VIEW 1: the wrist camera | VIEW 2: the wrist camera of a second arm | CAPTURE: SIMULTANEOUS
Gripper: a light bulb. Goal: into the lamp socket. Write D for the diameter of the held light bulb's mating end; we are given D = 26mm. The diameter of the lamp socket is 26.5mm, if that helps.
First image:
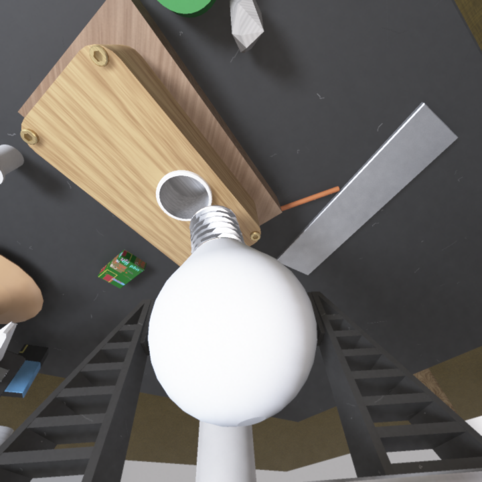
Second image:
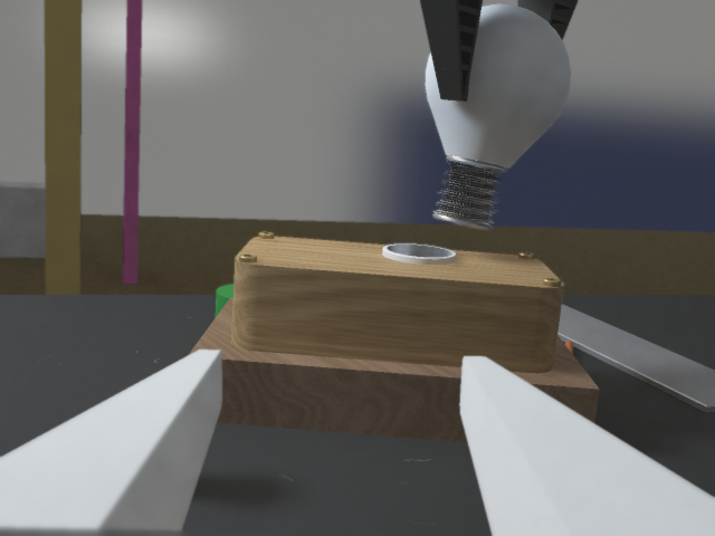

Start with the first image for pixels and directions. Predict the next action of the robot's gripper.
Swing the light bulb's back end 8.9° left and 2.2° towards the camera, pivoting on its leading end. Shift the light bulb 1.7 cm left and 0.6 cm towards the camera. Then guide it straight in.
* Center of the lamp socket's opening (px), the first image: x=184, y=198
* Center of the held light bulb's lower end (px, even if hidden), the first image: x=213, y=224
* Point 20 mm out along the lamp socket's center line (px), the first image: x=179, y=219
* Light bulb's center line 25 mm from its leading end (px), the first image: x=220, y=257
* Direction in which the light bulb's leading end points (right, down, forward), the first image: [-0.20, -0.67, 0.72]
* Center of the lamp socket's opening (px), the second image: x=419, y=250
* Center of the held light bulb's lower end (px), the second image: x=462, y=224
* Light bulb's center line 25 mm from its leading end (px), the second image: x=476, y=164
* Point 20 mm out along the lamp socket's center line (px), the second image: x=424, y=201
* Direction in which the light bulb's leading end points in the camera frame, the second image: [-0.22, 0.97, 0.13]
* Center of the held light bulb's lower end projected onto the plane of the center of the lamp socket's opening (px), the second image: x=459, y=250
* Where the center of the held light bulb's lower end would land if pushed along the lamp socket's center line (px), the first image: x=214, y=212

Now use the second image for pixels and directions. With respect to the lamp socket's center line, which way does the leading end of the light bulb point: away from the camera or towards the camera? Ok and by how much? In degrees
5.1° towards

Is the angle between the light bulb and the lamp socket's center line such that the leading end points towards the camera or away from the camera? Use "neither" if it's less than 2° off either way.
Towards

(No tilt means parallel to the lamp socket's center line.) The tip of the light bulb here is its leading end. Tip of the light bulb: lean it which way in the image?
Right

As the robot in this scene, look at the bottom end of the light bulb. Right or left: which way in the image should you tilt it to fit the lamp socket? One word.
right
